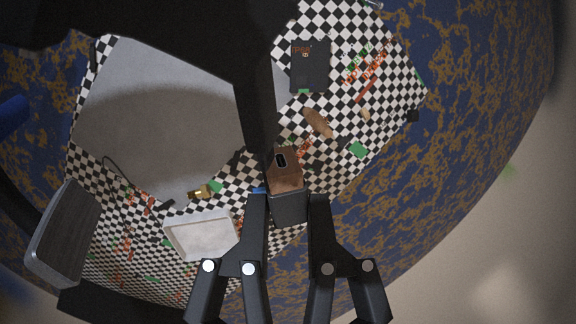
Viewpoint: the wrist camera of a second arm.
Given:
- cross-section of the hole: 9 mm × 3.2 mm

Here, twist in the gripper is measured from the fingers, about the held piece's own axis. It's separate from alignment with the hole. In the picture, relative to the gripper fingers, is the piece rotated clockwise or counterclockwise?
It's rotated clockwise.
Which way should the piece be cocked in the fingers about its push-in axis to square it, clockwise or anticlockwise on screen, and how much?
anticlockwise, 28°
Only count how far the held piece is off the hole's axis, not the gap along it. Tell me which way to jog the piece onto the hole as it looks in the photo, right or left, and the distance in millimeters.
Right, 4.4 millimeters
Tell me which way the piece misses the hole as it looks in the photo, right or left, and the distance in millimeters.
Left, 4.4 millimeters
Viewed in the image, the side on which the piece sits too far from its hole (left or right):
Left
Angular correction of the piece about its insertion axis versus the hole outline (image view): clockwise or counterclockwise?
counterclockwise
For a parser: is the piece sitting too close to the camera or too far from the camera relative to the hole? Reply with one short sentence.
It is too close to the camera.
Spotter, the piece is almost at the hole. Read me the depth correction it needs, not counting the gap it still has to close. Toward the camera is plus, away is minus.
-18.3 mm
